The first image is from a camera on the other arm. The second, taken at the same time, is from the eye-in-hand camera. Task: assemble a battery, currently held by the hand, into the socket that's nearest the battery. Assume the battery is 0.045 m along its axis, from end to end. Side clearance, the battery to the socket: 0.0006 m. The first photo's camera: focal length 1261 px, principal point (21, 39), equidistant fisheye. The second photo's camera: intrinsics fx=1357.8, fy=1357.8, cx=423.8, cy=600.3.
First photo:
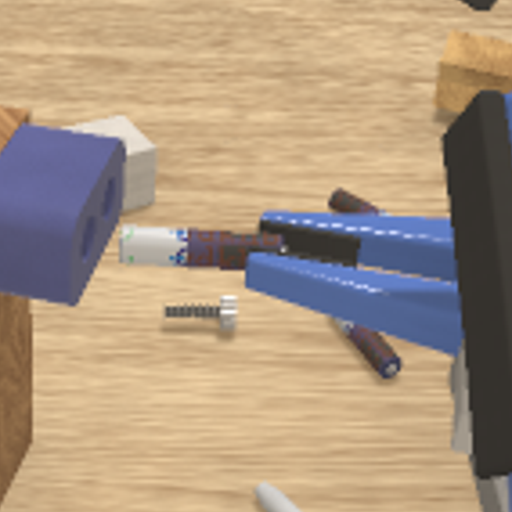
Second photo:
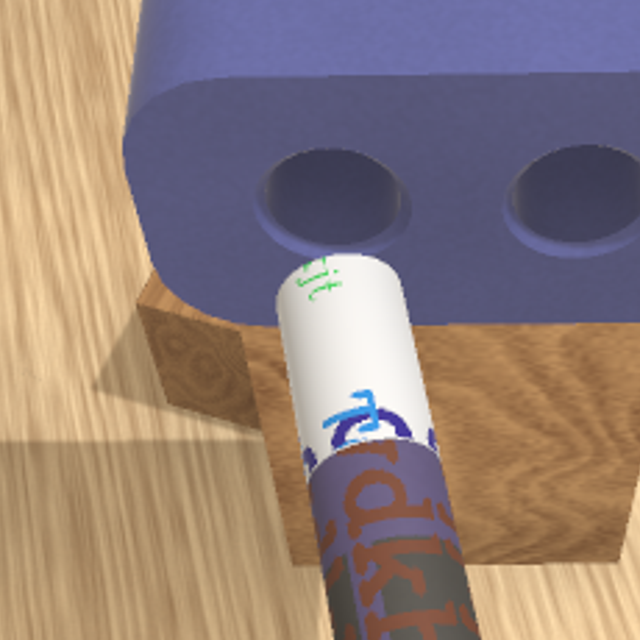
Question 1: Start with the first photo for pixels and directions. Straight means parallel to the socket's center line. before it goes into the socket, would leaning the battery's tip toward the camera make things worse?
yes
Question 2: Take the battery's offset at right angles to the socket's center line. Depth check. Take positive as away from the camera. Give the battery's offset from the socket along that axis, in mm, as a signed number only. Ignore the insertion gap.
+1.0
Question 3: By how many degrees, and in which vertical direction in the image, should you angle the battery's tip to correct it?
6° up
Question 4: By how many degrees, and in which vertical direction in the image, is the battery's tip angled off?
6° down
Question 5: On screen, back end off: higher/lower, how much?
Higher, 6°
